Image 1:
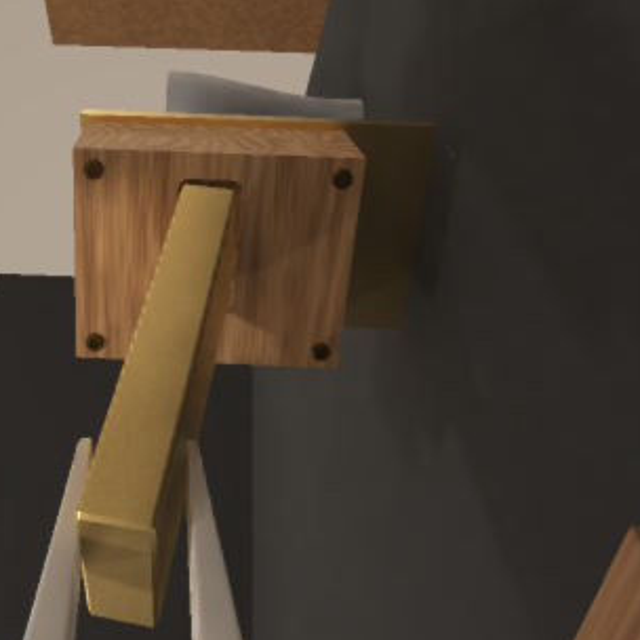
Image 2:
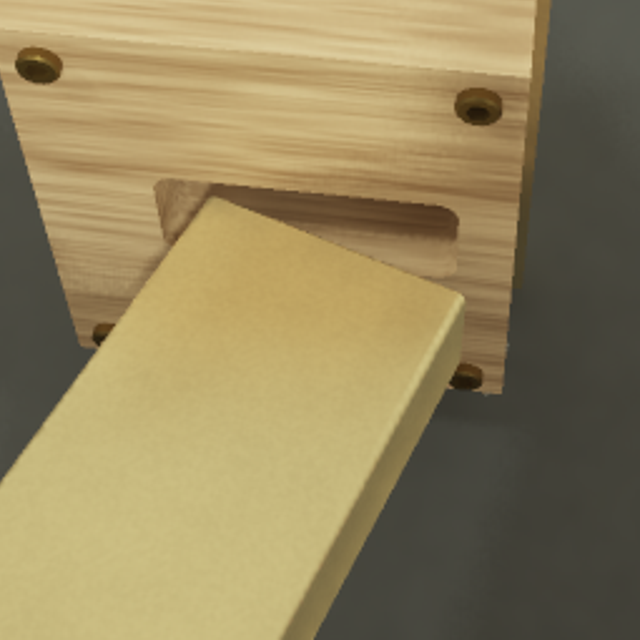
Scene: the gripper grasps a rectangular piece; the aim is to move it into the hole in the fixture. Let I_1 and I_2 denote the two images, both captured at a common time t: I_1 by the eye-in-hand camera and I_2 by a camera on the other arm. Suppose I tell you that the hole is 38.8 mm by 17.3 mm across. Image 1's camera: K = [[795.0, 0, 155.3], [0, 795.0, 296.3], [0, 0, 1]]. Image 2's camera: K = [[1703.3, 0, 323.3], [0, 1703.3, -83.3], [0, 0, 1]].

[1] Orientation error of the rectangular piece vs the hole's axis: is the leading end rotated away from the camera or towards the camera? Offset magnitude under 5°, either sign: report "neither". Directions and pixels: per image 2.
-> away

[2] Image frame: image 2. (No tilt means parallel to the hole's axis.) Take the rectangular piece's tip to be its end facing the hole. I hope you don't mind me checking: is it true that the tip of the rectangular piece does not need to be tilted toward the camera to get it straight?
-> No

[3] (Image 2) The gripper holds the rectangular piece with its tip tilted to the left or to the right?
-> The tip is tilted to the right.

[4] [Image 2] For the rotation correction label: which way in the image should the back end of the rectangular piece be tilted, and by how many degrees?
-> Right, 19°

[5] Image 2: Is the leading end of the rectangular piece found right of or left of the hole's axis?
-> right

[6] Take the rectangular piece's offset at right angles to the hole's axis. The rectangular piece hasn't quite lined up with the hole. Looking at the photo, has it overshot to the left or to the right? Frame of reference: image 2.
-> It has overshot to the right.

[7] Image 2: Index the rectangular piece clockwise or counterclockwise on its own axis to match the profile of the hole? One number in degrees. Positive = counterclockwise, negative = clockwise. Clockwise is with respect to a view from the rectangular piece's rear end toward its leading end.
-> 0
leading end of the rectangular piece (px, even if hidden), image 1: [207, 240]
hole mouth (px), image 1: [207, 248]
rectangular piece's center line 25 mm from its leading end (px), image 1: [191, 304]
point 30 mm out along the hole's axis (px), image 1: [209, 293]
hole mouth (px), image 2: [306, 228]
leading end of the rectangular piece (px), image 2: [335, 275]
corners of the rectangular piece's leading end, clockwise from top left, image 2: [216, 196], [462, 293], [456, 356], [219, 258]
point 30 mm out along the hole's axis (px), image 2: [268, 450]
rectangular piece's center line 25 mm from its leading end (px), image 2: [239, 428]
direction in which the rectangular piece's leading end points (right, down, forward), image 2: [0.45, -0.56, 0.70]
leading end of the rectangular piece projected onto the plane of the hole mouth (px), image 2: [342, 231]
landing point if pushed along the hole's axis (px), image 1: [207, 232]
